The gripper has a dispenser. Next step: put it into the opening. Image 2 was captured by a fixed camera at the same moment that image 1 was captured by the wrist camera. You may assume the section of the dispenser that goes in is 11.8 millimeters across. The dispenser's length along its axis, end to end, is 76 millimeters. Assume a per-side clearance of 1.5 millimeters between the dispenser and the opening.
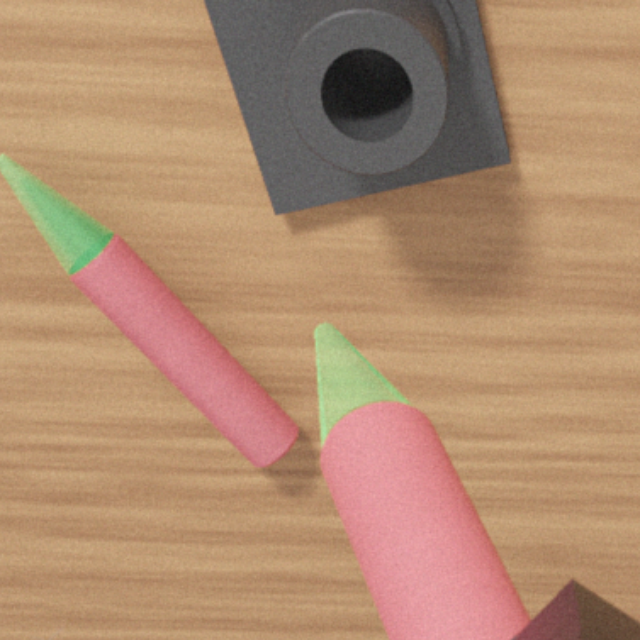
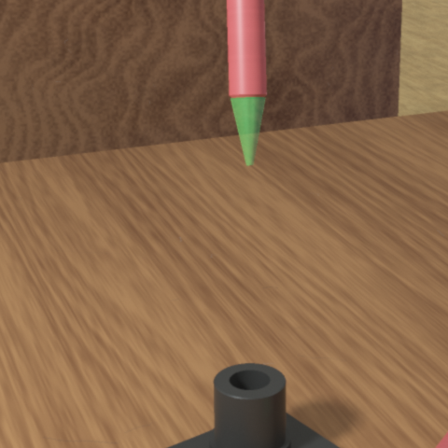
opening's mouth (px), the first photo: (367, 96)
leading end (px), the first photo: (324, 331)
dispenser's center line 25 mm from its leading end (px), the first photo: (382, 459)
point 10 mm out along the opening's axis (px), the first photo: (364, 117)
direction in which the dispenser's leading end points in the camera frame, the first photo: [-0.33, -0.68, 0.66]
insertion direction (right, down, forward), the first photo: [-0.04, -0.63, 0.77]
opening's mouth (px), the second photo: (249, 379)
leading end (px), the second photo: (249, 165)
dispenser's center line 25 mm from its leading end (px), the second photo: (247, 91)
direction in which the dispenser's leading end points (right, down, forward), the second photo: [0.03, 1.00, 0.01]
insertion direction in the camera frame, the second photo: [0.00, 0.95, 0.32]
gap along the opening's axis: 82.1 mm
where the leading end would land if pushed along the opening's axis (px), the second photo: (250, 381)
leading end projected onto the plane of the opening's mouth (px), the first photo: (358, 94)
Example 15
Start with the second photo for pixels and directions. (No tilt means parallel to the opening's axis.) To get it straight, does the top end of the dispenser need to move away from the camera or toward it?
Toward
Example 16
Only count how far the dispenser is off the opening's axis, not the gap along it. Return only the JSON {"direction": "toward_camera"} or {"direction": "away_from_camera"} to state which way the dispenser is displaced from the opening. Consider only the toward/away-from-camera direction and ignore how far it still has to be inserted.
{"direction": "toward_camera"}
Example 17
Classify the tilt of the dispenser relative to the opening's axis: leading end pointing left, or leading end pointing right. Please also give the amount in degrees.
1° right
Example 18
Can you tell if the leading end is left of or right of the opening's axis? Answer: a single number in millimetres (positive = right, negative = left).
0.4
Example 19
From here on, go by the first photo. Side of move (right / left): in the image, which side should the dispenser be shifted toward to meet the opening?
Right
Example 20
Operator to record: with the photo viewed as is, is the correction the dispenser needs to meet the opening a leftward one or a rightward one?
Rightward
